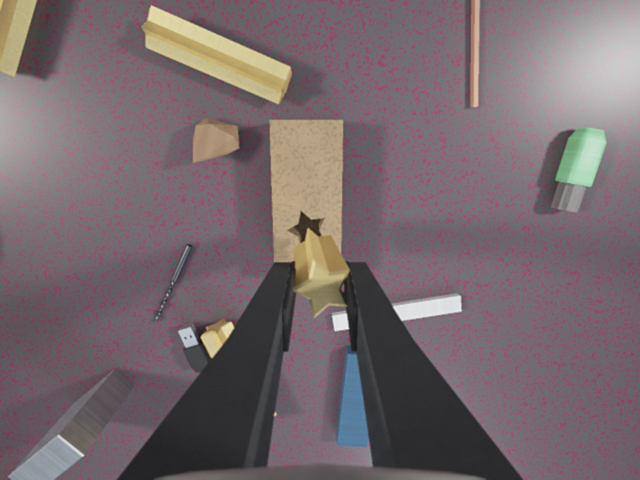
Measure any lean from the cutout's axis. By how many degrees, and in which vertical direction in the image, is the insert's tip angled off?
5° down
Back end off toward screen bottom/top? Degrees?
Toward screen top, 5°
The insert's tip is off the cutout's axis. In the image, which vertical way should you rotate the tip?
Up
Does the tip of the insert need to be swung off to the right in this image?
Yes.
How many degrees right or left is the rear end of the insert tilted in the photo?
2° right.
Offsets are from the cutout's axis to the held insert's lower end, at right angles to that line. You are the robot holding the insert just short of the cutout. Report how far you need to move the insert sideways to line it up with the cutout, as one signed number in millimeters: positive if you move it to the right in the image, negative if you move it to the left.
-3 mm
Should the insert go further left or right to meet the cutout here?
left
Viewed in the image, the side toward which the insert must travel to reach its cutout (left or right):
Left
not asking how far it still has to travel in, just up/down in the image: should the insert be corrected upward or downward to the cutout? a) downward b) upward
b
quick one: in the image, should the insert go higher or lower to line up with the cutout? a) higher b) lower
a
